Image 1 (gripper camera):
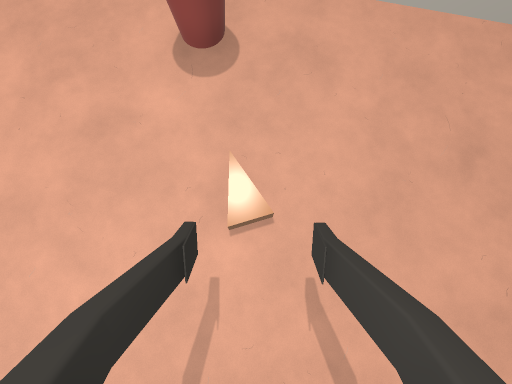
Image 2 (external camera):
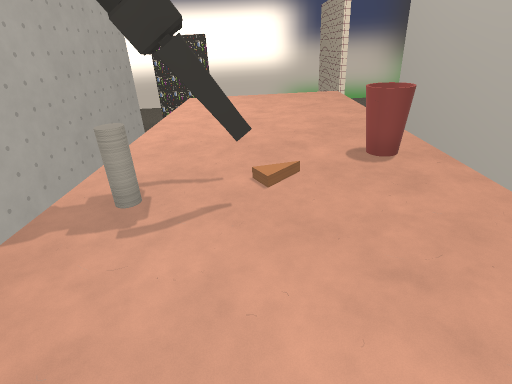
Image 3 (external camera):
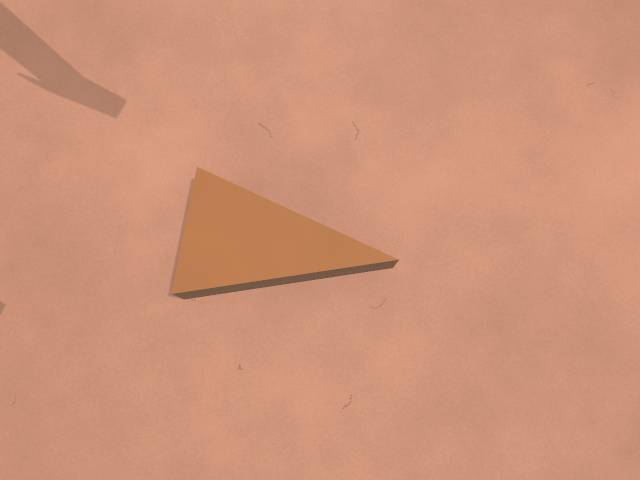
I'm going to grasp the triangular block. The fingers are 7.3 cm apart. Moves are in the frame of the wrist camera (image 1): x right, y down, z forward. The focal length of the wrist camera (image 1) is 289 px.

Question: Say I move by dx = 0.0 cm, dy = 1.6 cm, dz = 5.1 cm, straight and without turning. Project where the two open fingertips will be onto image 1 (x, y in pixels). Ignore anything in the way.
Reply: (209, 247) and (299, 248)

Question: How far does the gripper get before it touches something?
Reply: All the way

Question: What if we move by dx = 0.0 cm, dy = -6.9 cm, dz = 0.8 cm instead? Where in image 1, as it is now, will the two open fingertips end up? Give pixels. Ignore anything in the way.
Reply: (199, 131) and (310, 132)

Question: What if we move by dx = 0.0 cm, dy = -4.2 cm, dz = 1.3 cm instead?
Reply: (201, 173) and (308, 174)

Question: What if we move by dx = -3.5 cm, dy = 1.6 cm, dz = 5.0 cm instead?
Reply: (166, 247) and (257, 248)

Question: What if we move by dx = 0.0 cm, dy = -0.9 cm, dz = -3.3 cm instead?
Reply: (183, 230) and (325, 231)

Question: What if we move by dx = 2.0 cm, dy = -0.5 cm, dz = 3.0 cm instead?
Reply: (232, 224) and (331, 225)

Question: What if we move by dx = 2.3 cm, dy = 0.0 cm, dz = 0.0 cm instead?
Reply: (232, 238) and (348, 239)

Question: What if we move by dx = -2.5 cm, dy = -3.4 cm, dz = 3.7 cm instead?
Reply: (174, 185) and (270, 186)

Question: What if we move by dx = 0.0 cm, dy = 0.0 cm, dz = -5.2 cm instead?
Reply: (173, 256) and (335, 257)
